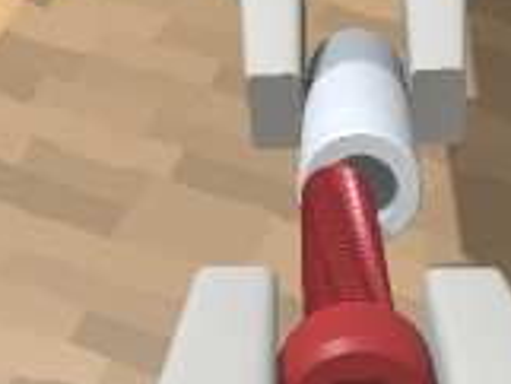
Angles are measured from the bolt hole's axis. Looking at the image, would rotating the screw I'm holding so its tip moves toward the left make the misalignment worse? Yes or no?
Yes

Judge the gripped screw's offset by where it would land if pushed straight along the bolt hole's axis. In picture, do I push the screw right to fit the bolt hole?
Yes
